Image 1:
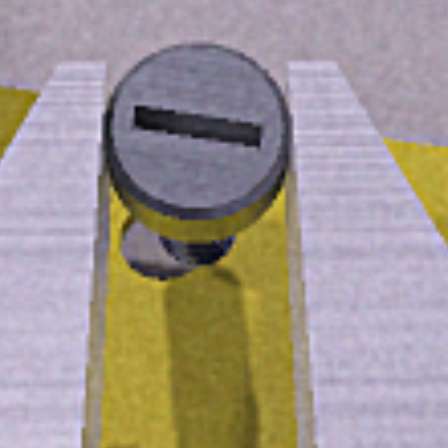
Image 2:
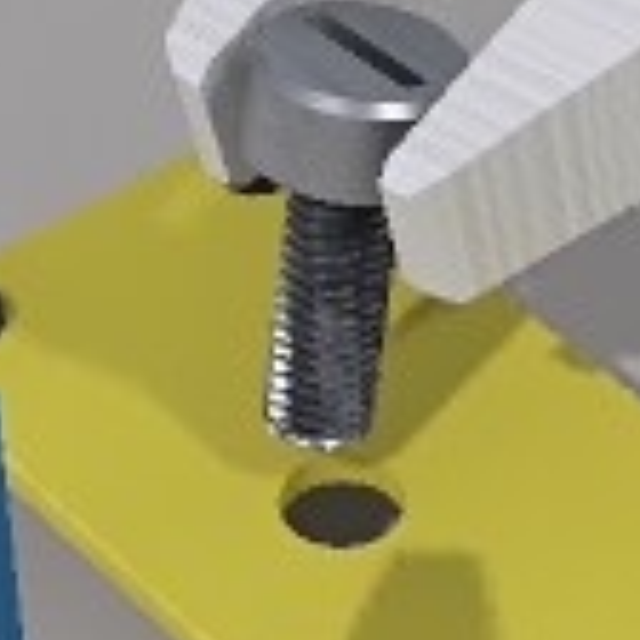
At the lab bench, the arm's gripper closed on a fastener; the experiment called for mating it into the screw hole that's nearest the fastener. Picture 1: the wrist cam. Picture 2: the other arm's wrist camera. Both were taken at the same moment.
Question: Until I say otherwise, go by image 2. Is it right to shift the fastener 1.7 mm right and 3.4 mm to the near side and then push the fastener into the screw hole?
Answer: No. Tilt the fastener's upper end 7 degrees left and 9 degrees to the near side, pivoting on its lower end. Then make that move, and push it straight in.
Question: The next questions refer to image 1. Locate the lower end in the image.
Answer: (198, 229)
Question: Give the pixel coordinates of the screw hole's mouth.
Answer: (164, 239)
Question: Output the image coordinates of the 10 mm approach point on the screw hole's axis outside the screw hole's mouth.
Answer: (160, 192)
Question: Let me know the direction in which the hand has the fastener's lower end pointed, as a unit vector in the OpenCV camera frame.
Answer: [-0.03, 0.36, 0.93]
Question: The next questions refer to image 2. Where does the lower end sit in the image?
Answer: (316, 419)
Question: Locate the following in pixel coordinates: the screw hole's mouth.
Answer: (342, 500)
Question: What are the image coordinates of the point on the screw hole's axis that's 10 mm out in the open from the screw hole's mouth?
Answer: (341, 401)
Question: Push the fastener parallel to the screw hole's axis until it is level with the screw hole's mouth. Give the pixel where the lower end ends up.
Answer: (317, 467)
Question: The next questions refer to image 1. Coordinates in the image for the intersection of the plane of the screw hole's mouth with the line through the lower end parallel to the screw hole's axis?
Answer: (198, 251)
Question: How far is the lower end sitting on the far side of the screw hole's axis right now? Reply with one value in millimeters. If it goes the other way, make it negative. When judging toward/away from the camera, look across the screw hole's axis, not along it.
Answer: -1.6
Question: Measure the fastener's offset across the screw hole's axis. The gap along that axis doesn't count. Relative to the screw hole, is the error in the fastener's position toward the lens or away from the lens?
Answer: Toward the lens
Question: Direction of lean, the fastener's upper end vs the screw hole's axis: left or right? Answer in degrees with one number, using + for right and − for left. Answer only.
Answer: 0
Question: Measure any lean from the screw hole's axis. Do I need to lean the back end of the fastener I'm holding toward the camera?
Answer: No.
